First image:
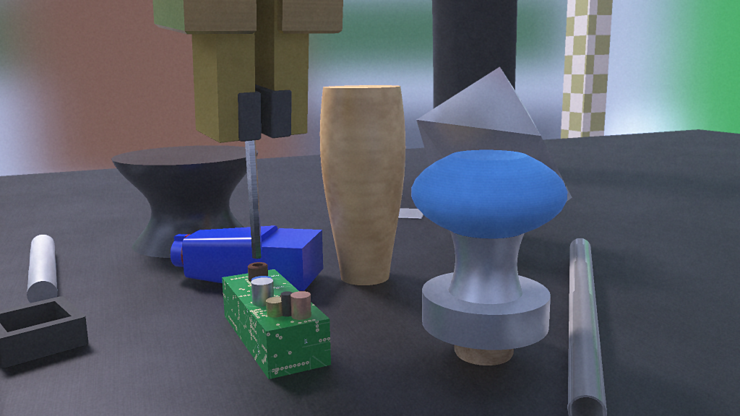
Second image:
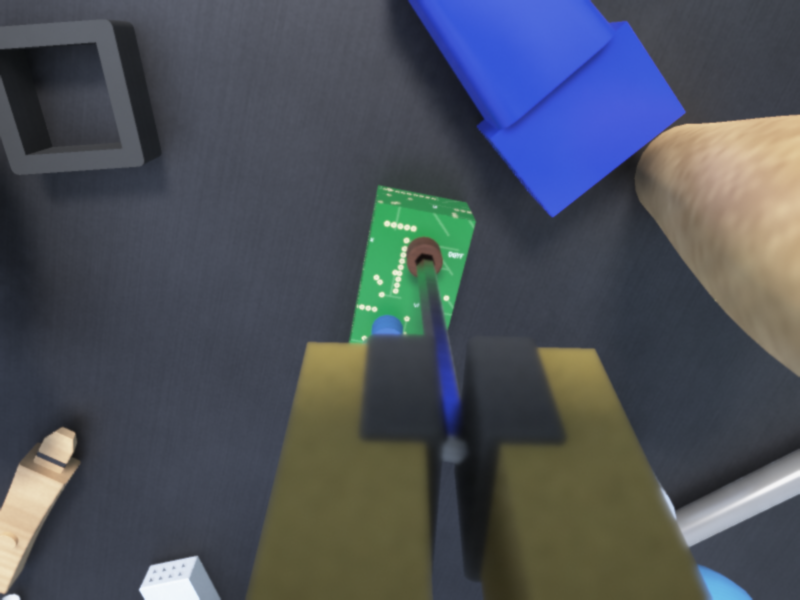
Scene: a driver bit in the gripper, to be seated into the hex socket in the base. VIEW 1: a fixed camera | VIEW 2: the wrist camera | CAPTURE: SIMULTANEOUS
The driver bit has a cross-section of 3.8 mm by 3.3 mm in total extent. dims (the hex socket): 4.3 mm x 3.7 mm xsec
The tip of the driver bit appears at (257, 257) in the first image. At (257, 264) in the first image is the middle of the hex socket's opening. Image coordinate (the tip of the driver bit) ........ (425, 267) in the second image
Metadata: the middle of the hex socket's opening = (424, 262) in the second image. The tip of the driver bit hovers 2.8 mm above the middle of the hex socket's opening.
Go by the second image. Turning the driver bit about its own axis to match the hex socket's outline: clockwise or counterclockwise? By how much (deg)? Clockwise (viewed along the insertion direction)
0 degrees

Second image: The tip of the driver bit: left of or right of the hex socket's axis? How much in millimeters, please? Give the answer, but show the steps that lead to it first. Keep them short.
Tip at (425, 267), hex socket at (424, 262)
Gap along the axis ≈ 2.8 mm
Pushed straight in, it lands at (425, 262)
Its miss has a component of 0.2 px right
Scale that way ≈ 5.03 px/mm
Offset = 0.2 / 5.03 = 0.0 mm
=> 0.0 mm
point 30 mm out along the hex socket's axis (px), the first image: (253, 184)
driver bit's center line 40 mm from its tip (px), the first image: (250, 149)
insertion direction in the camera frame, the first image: [0.01, 0.98, 0.22]
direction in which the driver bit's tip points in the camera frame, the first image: [0.02, 0.98, 0.22]
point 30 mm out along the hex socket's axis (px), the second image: (436, 329)
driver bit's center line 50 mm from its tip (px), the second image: (448, 416)
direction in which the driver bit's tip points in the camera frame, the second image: [-0.01, -0.40, 0.92]
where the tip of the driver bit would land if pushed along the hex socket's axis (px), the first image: (257, 264)
